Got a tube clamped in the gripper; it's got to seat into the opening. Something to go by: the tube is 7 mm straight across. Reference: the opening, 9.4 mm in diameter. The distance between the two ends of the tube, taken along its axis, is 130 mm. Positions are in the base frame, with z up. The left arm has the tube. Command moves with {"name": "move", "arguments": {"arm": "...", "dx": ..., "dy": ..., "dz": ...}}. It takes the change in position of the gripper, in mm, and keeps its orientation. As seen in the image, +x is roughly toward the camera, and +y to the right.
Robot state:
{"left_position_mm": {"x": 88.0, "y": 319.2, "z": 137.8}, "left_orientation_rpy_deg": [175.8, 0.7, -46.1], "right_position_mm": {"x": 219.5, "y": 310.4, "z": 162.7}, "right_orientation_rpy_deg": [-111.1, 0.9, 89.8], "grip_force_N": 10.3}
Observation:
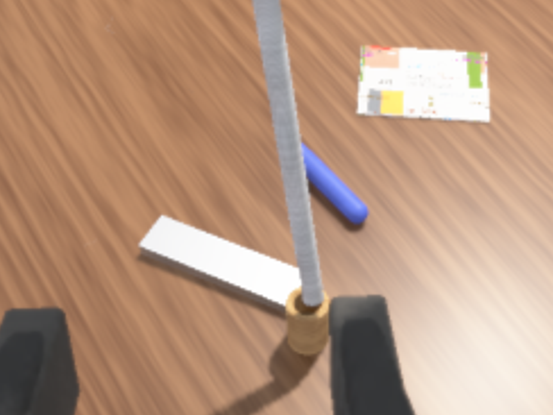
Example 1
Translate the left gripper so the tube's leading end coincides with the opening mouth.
{"name": "move", "arguments": {"arm": "left", "dx": -3.0, "dy": -1.9, "dz": -6.2}}

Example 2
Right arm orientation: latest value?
[-111.1, 0.9, 89.8]

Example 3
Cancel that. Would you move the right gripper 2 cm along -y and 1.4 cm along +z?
{"name": "move", "arguments": {"arm": "right", "dx": 0.0, "dy": -20.0, "dz": 14.0}}
